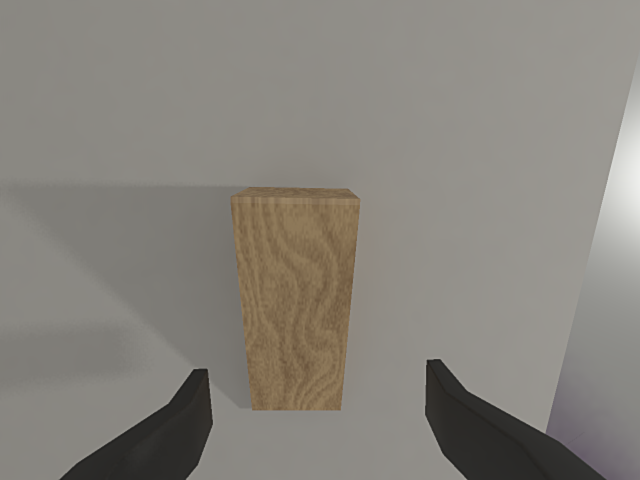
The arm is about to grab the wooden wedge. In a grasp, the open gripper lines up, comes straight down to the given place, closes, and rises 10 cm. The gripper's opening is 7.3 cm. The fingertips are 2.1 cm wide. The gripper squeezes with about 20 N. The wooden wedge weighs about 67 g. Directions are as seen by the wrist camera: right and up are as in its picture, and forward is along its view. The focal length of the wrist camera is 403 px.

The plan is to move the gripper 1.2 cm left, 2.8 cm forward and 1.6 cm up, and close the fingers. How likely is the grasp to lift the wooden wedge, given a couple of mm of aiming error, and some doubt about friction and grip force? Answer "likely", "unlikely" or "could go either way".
could go either way
